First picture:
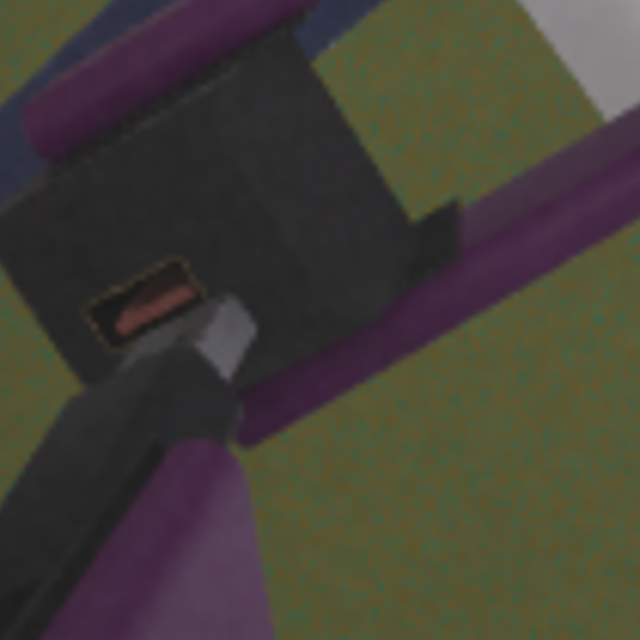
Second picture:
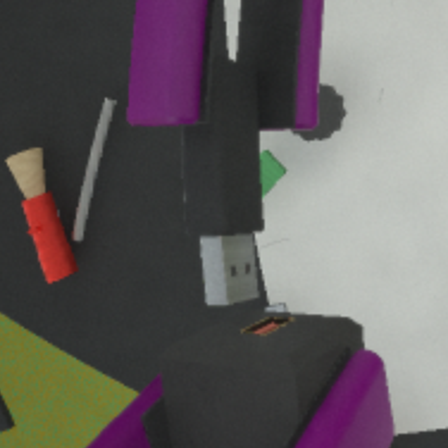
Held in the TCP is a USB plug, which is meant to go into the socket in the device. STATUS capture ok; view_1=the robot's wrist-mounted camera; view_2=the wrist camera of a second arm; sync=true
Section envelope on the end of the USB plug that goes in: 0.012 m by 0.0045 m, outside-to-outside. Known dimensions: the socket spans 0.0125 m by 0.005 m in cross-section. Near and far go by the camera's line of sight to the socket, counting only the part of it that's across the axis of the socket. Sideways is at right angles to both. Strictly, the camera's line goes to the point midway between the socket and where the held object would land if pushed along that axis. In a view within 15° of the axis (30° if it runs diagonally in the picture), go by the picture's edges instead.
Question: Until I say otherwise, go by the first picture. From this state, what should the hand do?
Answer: Swing the USB plug's rear end 4° to the left and 5° toward the viewer, pivoting on its tip. Shift the USB plug 5.4 mm to the left and 5.2 mm away from the viewer. Then guide it straight in.
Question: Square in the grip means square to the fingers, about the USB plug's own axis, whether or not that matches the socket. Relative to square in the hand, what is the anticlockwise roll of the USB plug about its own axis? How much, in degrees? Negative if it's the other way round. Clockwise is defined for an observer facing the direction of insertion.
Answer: 29
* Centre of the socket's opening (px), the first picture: (145, 306)
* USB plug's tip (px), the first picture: (197, 332)
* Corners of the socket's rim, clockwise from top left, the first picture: (84, 309), (178, 258), (208, 301), (113, 352)
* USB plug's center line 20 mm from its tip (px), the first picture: (122, 461)
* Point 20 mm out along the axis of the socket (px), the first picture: (64, 403)
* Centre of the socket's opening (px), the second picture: (268, 325)
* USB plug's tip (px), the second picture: (233, 302)
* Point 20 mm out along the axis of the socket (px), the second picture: (263, 218)
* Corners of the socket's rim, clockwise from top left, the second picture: (241, 331), (271, 317), (293, 319), (264, 334)
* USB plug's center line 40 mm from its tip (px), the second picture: (220, 78)
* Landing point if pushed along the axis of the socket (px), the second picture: (236, 332)
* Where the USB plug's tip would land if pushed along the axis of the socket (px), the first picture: (216, 307)
